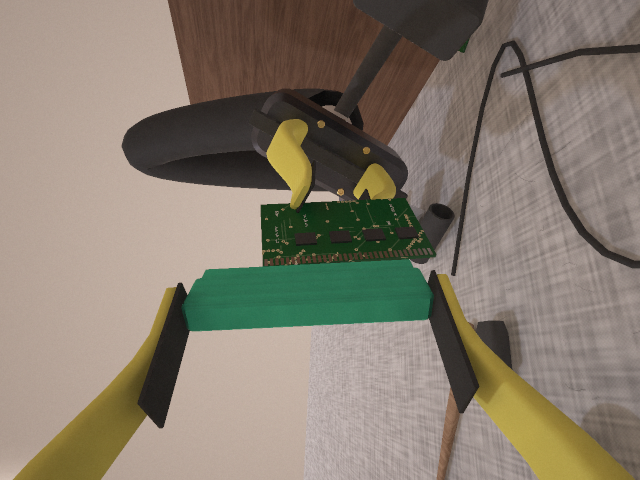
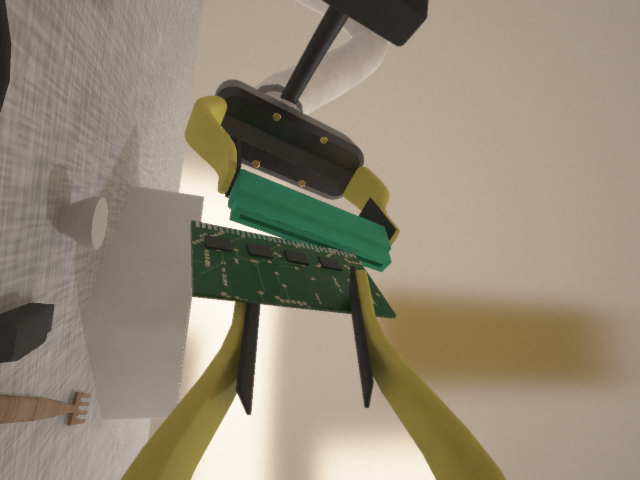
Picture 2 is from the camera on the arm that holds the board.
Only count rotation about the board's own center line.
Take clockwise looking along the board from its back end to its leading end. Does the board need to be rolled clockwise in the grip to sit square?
No
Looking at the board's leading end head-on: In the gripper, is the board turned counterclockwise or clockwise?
Counterclockwise
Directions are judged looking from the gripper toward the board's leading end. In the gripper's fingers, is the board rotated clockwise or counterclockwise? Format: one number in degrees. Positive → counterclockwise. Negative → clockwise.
-26
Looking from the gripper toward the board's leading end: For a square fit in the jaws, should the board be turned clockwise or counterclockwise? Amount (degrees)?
Counterclockwise, 26°
